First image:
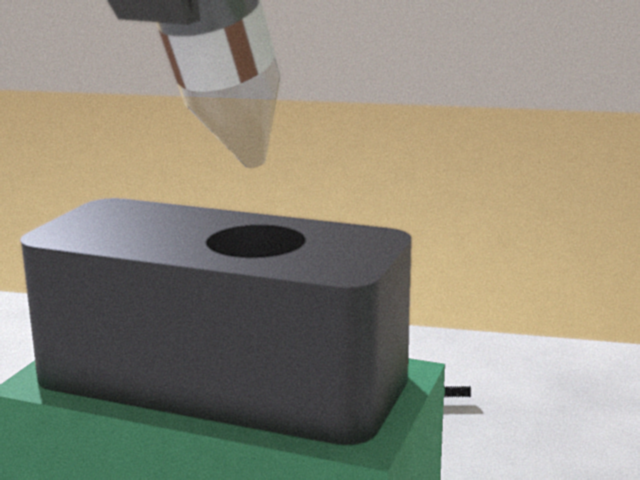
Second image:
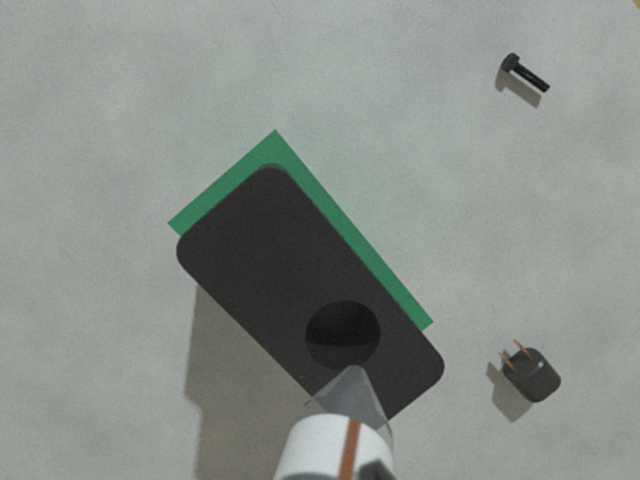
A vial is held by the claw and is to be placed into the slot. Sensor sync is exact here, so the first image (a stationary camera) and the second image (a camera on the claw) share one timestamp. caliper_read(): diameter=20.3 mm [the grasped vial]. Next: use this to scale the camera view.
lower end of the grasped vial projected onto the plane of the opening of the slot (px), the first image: [257, 241]
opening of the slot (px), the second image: [343, 336]
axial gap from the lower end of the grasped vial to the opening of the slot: 18.1 mm
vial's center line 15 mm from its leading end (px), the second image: [345, 422]
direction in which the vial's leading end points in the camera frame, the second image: [0.22, -0.36, 0.91]
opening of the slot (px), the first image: [255, 240]
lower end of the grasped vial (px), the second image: [355, 373]
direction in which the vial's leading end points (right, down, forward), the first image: [0.22, 0.78, 0.59]
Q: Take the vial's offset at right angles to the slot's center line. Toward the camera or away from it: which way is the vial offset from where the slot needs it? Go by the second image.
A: Away
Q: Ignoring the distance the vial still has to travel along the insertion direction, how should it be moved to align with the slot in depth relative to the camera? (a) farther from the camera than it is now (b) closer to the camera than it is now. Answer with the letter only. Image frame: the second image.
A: b
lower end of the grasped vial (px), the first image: [255, 161]
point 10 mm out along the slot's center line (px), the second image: [349, 353]
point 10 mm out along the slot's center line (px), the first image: [254, 196]
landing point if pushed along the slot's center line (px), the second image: [342, 338]
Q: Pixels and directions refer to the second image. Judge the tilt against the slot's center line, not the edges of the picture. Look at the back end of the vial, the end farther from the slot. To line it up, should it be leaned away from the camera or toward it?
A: Toward it
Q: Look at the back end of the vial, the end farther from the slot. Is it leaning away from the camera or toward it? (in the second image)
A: Away
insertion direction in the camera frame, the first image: [0.01, 0.94, 0.33]
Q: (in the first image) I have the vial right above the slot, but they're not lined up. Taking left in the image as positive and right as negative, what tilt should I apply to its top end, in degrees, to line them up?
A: -13°
